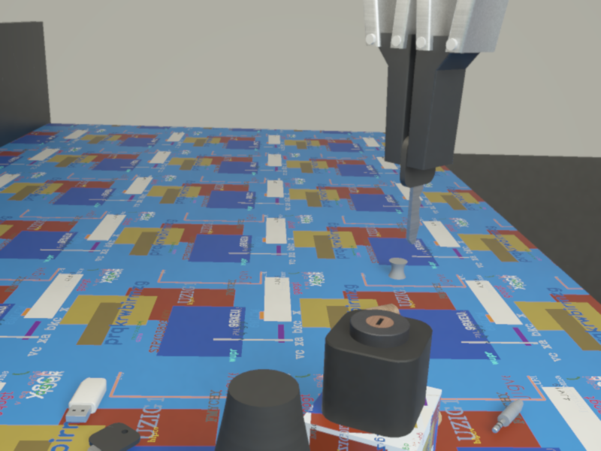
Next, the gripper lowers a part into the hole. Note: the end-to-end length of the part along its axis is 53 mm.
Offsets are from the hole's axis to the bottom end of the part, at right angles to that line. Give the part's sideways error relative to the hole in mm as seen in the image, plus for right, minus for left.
+12.6 mm
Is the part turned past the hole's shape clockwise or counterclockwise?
clockwise
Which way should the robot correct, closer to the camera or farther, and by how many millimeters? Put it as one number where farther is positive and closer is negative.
+3.4 mm
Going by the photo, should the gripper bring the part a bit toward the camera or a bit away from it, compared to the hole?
A bit away from the camera, 3.4 mm.
